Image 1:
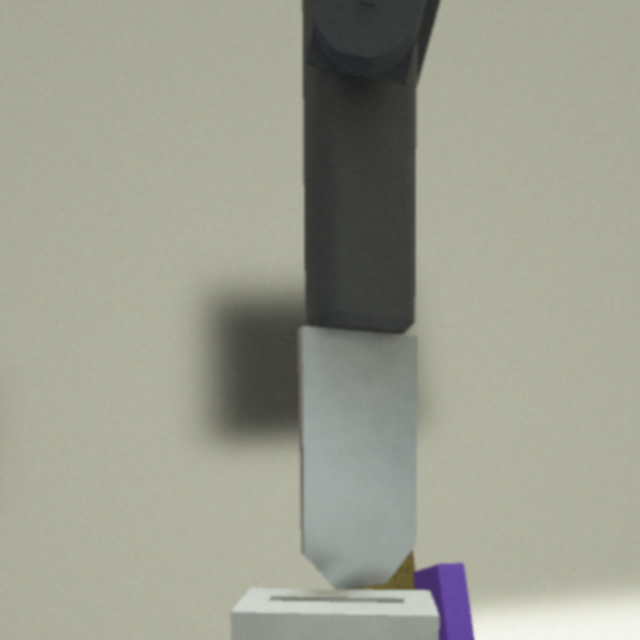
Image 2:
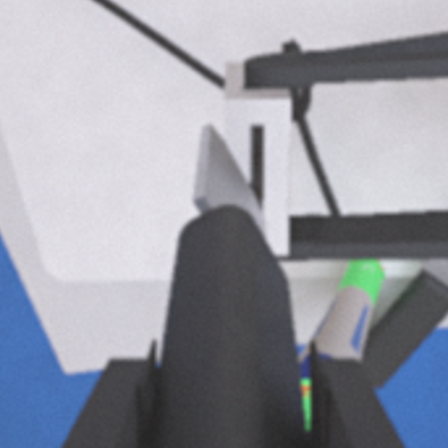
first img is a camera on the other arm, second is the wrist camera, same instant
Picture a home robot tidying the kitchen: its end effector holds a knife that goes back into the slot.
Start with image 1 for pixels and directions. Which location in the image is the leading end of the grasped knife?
[360, 585]

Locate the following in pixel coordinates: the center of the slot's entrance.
[336, 599]

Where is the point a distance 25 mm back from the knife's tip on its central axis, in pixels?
[360, 466]

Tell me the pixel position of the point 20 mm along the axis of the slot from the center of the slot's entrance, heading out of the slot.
[335, 500]

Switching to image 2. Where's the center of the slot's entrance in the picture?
[256, 179]

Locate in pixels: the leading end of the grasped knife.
[233, 162]

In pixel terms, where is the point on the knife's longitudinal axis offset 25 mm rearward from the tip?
[233, 201]

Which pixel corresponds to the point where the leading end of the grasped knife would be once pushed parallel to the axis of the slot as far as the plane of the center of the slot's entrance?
[233, 160]

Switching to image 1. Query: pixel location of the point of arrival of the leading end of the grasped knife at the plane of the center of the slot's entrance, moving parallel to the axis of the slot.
[360, 592]

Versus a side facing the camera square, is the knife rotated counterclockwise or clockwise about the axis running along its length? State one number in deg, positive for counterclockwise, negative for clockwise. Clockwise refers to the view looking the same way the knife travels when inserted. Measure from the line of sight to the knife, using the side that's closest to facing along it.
27

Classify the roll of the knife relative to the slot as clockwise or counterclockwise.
counterclockwise

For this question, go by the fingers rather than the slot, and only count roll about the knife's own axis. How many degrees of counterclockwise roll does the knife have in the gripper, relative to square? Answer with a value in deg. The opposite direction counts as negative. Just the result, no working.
28

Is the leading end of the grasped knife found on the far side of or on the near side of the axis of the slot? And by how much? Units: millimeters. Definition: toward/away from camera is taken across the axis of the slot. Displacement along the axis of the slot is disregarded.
far side, 5 mm

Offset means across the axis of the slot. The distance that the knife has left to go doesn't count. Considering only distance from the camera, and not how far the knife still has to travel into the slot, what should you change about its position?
Move it closer to the camera

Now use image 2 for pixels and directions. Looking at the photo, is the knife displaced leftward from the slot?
Yes

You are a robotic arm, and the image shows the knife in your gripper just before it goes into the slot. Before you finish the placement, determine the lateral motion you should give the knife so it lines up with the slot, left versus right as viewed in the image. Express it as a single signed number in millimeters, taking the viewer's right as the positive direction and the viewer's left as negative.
+5 mm
